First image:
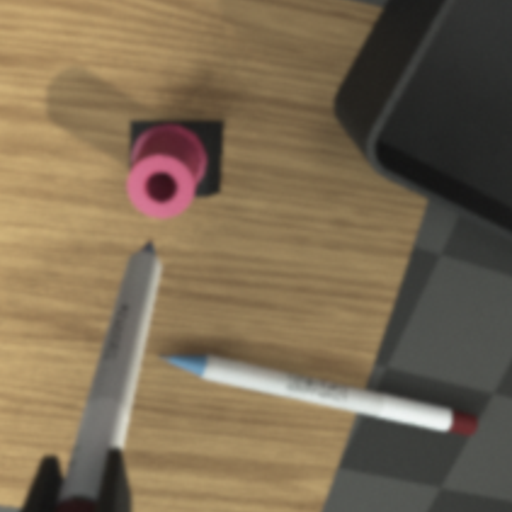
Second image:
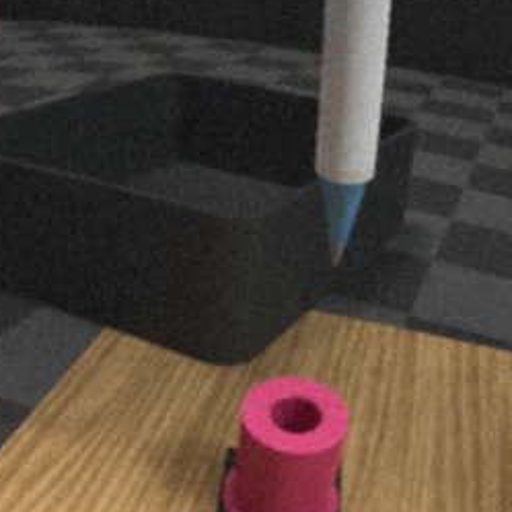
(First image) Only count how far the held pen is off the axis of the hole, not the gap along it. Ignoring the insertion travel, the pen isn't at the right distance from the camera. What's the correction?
Bring it closer to the camera.

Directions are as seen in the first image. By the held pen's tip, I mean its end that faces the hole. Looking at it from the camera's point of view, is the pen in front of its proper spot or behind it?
behind

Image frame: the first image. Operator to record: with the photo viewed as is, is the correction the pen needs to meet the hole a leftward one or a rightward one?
Leftward

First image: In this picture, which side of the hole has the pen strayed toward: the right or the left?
It has strayed toward the right.

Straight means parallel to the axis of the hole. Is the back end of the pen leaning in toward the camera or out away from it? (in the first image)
toward

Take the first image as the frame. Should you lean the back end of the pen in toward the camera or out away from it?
away

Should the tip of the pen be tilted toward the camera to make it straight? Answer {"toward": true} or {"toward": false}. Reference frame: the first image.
{"toward": true}
